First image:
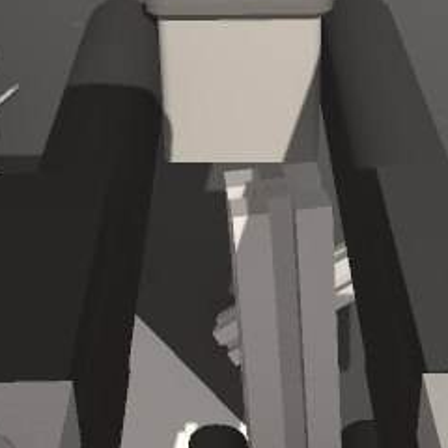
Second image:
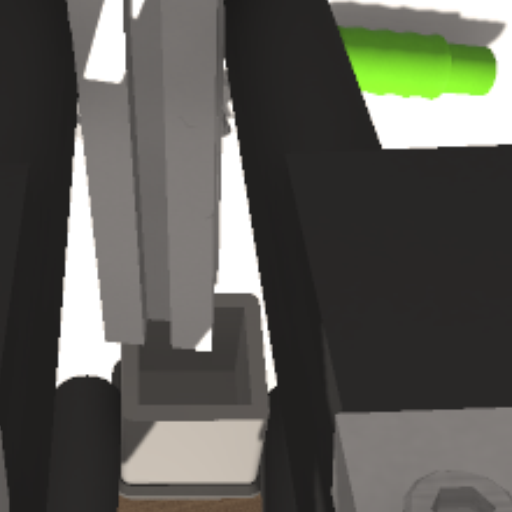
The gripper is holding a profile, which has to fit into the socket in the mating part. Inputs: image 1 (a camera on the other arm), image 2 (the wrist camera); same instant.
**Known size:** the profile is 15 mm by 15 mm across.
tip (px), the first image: (275, 188)
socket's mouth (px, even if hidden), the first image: (243, 128)
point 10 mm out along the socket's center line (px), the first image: (244, 187)
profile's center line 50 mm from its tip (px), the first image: (291, 438)
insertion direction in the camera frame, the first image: [-0.02, -0.91, -0.42]
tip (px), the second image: (163, 300)
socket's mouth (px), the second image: (193, 354)
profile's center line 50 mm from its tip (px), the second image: (154, 69)
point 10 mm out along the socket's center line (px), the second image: (196, 319)
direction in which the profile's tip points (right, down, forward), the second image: [0.04, 0.67, 0.74]
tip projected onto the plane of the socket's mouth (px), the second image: (161, 341)
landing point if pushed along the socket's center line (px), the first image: (275, 122)
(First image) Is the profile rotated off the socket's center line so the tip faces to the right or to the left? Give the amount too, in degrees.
left, 3 deg
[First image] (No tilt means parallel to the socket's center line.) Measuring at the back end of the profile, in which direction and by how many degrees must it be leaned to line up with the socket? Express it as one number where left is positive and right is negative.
+3°
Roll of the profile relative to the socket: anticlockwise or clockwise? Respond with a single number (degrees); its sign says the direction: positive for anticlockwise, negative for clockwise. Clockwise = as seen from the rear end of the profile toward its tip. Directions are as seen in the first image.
-7
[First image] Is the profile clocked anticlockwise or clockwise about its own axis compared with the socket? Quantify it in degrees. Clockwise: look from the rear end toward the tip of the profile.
clockwise, 7 deg
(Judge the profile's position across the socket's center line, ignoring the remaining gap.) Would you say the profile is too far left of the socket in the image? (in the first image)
No
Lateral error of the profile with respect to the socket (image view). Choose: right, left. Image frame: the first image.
Right
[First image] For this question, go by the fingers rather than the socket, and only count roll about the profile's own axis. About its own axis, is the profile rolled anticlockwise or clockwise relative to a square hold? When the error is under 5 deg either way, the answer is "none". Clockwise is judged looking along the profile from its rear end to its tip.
clockwise
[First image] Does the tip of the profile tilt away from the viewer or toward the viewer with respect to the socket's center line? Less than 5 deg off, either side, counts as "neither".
neither
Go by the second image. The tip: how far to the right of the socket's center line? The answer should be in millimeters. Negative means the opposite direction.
-5
